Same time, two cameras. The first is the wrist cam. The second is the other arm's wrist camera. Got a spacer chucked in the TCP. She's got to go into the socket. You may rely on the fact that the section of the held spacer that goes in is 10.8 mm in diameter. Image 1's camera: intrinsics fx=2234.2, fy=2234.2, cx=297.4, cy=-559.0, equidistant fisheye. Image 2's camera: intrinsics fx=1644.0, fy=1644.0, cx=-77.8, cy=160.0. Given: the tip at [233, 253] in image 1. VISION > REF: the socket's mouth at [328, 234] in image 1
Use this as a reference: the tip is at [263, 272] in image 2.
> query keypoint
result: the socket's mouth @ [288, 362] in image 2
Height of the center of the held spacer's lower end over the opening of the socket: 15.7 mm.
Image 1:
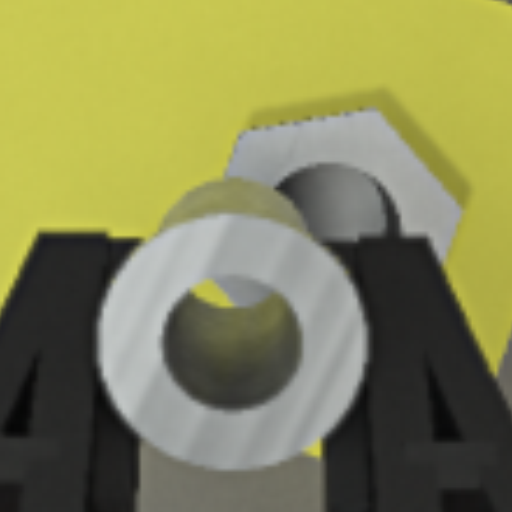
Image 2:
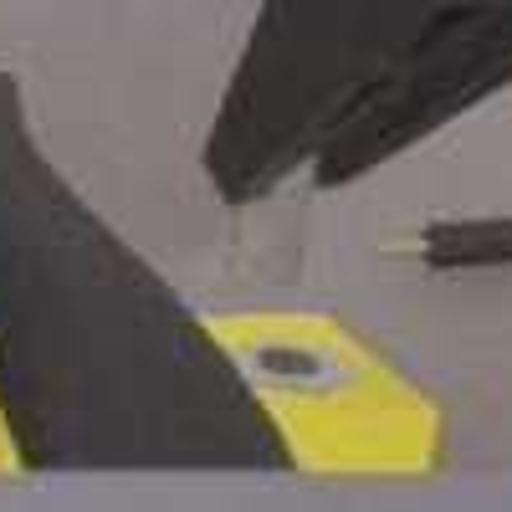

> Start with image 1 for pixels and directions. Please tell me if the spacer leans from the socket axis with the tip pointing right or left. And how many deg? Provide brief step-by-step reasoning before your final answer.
Tip at [233, 253]
30 mm back along its center line: [232, 335]
If it were straight, that would be at [248, 305]
The difference has a component of 16.1 px left
At about 18.01 px/mm, that's 16.1 / 18.01 = 0.9 mm
Its tail end leans asin(0.9 / 30) = 2° that way, so its tip points right
Final answer: right, 2 deg
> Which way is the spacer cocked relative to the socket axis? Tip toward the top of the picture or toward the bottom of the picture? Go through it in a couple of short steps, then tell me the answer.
Tip at [233, 253]
30 mm back along its center line: [232, 335]
If it were straight, that would be at [248, 305]
The difference has a component of 29.9 px toward the bottom of the picture
At about 17.41 px/mm, that's 29.9 / 17.41 = 1.7 mm
Its tail end leans asin(1.7 / 30) = 3° that way, so its tip points toward the top of the picture
Final answer: up
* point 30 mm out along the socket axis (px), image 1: [362, 276]
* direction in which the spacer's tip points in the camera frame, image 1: [-0.03, 0.21, 0.98]
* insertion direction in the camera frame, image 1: [-0.06, 0.26, 0.96]
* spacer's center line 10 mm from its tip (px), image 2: [272, 210]
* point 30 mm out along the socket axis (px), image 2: [313, 175]
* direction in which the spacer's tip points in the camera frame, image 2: [-0.07, 0.94, 0.34]
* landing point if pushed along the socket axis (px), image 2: [251, 370]
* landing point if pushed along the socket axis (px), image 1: [227, 233]
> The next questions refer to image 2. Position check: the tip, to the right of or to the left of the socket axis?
left
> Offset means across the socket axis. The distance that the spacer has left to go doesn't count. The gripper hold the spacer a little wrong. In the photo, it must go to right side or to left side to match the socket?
Right side
